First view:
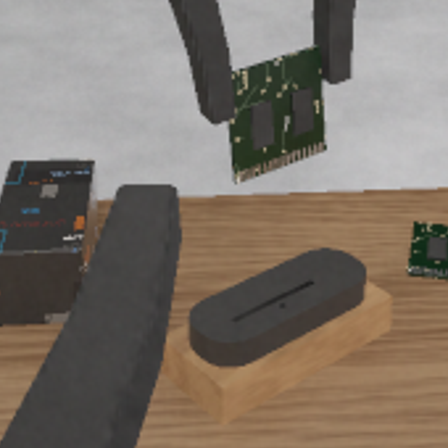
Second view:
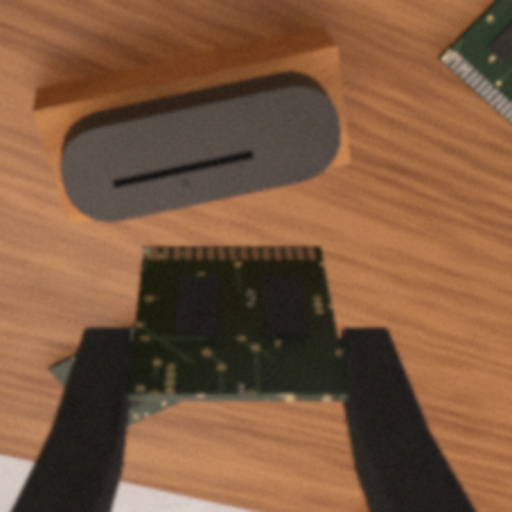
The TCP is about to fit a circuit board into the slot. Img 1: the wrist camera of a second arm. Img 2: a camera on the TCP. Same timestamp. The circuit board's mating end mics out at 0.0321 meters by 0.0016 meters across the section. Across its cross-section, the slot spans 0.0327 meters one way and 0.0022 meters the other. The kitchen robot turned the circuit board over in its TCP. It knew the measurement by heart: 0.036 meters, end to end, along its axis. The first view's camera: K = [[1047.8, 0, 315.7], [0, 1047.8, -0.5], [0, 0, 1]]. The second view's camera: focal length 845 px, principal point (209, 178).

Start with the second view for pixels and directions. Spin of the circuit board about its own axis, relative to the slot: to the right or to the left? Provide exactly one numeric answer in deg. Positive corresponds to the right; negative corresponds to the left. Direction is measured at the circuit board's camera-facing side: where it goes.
10
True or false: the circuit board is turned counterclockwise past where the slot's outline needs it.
False
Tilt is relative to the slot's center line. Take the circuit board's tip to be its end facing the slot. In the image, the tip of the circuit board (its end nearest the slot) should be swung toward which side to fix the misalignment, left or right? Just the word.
left
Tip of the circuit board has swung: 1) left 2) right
2
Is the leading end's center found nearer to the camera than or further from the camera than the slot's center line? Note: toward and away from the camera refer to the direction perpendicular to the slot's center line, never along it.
Nearer
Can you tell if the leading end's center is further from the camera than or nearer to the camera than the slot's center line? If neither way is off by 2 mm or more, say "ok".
Nearer
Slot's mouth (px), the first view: (274, 300)
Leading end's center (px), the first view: (281, 166)
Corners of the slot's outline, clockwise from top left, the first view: (230, 319), (310, 279), (315, 282), (235, 322)
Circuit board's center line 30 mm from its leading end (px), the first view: (274, 79)
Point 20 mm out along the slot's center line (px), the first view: (275, 244)
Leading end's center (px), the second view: (232, 249)
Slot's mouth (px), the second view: (183, 169)
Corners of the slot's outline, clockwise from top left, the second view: (111, 180), (252, 150), (254, 158), (114, 188)
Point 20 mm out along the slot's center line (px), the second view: (191, 216)
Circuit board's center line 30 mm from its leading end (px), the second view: (236, 366)
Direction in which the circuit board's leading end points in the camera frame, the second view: [0.00, -0.52, 0.86]
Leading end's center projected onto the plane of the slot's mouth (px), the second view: (207, 142)
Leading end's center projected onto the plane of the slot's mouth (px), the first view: (278, 285)
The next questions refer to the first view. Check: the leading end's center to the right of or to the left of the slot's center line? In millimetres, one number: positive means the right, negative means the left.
1.4
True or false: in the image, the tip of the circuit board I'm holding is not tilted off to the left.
True
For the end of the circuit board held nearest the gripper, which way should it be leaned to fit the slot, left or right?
right
